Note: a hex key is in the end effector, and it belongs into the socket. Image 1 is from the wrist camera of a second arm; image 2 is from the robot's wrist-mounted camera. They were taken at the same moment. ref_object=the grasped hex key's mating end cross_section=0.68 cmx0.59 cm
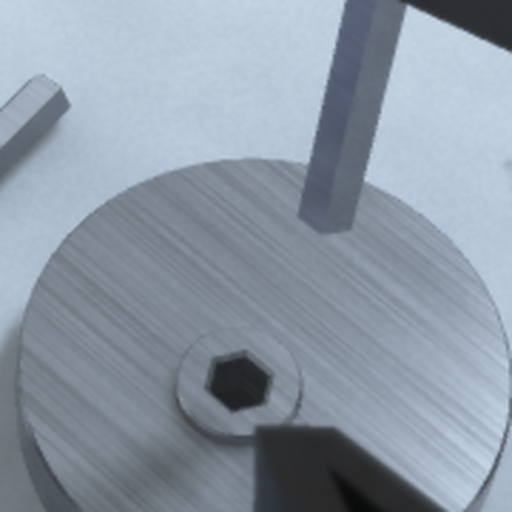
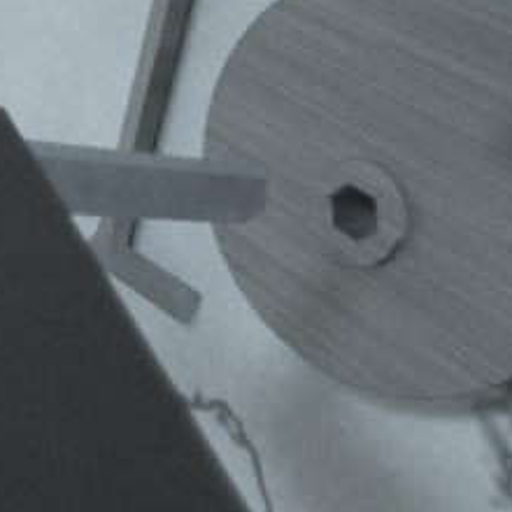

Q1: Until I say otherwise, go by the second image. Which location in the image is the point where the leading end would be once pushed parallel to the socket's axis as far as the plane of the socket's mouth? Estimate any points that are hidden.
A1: (390, 167)
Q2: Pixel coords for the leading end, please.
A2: (246, 194)
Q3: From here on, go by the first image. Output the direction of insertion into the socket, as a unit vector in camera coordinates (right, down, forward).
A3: [-0.01, 0.56, 0.83]
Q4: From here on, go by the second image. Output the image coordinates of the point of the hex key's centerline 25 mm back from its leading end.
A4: (89, 181)
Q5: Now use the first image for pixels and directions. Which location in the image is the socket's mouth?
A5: (239, 381)
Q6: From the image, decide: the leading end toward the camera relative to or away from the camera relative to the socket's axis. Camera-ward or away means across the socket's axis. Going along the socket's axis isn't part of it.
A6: Away
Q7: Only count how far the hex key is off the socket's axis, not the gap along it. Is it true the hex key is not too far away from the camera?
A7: No
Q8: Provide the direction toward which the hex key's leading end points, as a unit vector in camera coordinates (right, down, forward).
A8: [-0.08, 0.68, 0.73]
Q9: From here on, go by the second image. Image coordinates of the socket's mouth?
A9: (351, 214)
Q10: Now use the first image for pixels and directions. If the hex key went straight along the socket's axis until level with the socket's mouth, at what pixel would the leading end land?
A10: (302, 347)
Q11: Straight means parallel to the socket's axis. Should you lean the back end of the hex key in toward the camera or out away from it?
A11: toward
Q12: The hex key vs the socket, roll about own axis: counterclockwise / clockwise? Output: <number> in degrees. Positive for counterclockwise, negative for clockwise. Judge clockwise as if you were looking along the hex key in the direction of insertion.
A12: -1
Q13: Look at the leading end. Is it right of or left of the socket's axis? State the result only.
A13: Right
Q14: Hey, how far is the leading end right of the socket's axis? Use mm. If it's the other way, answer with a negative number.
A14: 6.5
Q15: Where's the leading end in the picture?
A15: (326, 215)
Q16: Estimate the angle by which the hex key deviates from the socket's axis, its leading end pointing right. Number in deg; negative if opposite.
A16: -2
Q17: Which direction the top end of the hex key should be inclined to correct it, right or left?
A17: It should be inclined to the left.
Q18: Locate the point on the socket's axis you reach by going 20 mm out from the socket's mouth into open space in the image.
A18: (252, 292)
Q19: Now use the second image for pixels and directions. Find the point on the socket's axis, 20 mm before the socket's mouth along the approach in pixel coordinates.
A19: (256, 235)
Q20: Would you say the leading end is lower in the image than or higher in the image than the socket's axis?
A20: Higher
